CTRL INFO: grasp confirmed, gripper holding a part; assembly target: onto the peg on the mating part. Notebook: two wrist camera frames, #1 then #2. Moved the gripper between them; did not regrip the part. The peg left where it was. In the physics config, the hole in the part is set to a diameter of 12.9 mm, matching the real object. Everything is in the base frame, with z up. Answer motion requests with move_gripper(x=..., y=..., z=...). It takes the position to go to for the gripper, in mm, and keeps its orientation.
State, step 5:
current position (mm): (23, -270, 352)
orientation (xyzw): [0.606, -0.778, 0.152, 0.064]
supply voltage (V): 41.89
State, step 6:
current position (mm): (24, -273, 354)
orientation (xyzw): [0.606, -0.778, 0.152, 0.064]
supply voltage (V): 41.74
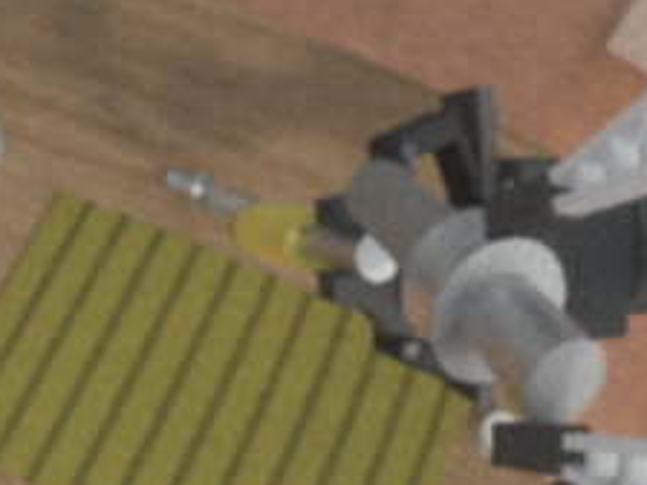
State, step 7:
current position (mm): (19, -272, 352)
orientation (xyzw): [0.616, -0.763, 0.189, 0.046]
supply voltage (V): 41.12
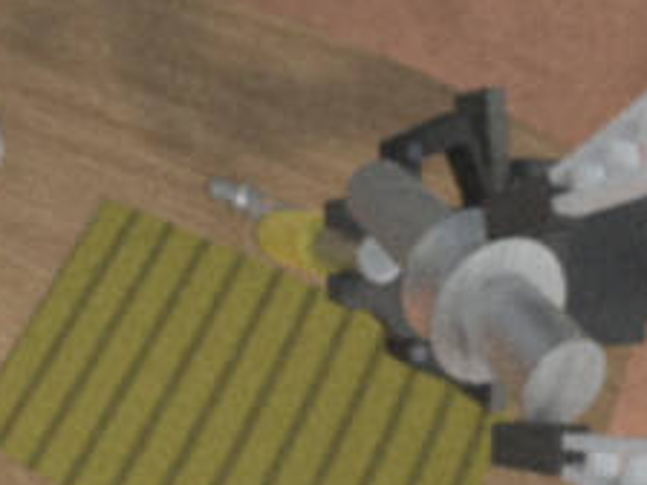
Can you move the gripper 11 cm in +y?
move_gripper(x=19, y=-162, z=352)
